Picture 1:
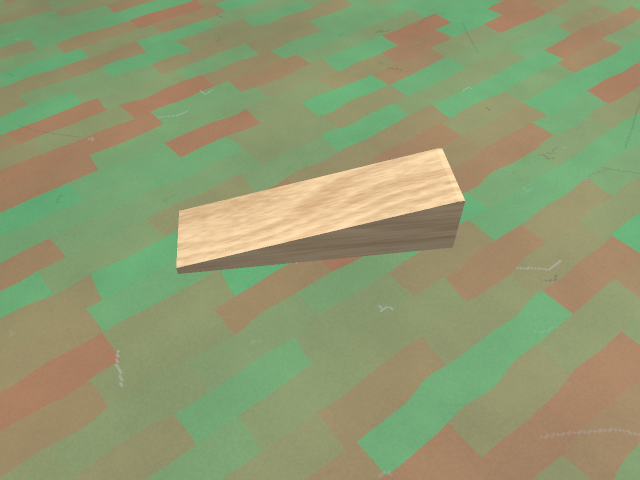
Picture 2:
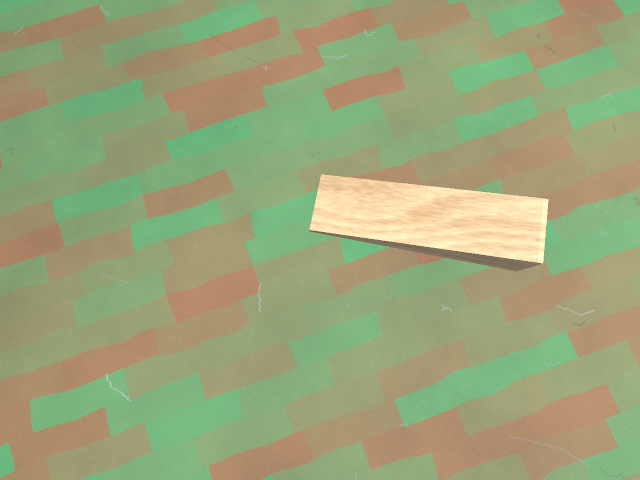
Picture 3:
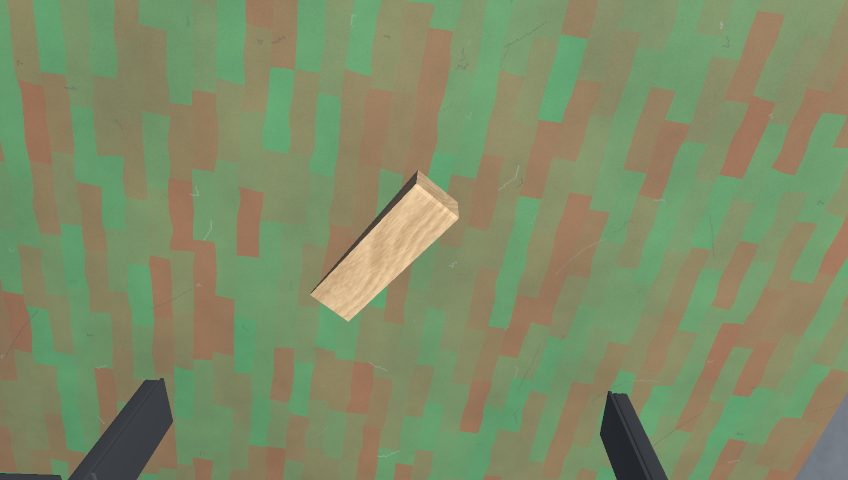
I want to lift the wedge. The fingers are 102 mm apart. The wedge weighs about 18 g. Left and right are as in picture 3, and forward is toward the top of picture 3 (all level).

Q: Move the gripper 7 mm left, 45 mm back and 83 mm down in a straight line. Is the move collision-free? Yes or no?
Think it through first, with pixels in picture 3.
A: Path of the gripper's tip: [384, 406] to [389, 354]
Height above the table: 156 mm to 74 mm
Nothing is in the way.
Answer: Yes
